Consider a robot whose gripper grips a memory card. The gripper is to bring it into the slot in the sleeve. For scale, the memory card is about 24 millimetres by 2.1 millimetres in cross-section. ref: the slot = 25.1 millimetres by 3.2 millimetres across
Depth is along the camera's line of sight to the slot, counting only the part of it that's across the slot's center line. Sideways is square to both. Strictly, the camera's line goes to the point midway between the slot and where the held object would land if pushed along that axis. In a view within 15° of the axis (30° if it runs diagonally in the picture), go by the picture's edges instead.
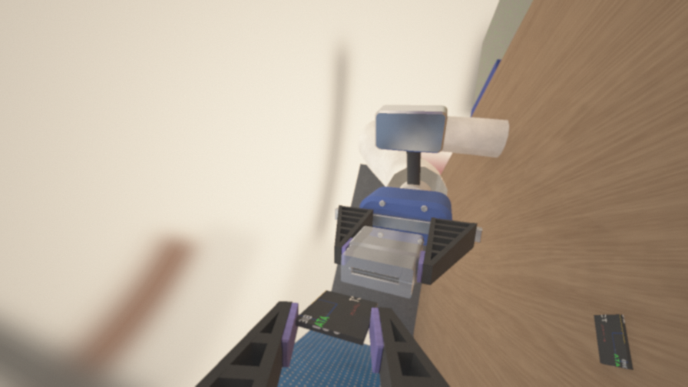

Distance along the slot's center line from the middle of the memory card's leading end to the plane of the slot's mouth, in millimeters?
22.3 mm

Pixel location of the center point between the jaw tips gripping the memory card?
(334, 316)

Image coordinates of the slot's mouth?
(374, 275)

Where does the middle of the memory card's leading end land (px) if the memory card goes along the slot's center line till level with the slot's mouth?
(365, 273)

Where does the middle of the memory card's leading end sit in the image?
(350, 298)

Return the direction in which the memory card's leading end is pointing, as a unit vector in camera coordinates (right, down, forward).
[0.27, 0.07, 0.96]

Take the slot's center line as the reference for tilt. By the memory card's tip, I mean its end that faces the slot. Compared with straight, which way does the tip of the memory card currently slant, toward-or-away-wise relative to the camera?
Away from the camera

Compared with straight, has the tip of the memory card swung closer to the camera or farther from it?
farther

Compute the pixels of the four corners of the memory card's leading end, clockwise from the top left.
(326, 289), (377, 302), (377, 307), (325, 294)

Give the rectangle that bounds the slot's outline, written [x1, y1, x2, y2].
[352, 267, 399, 284]

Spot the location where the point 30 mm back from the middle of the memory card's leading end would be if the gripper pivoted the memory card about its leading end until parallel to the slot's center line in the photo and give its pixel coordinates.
(319, 350)

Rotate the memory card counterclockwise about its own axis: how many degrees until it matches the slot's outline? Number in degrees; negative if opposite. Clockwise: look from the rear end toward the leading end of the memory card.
1

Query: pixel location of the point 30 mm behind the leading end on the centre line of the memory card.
(329, 329)

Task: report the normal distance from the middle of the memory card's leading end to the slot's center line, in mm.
5.0 mm
